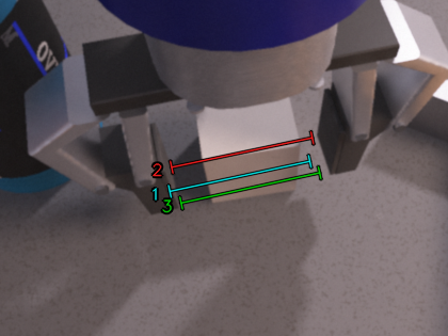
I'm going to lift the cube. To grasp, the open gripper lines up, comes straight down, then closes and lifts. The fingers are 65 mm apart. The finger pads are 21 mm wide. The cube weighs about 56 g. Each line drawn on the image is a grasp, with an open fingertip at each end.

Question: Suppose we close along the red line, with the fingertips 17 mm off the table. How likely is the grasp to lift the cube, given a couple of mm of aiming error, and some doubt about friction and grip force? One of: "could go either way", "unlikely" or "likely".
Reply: likely
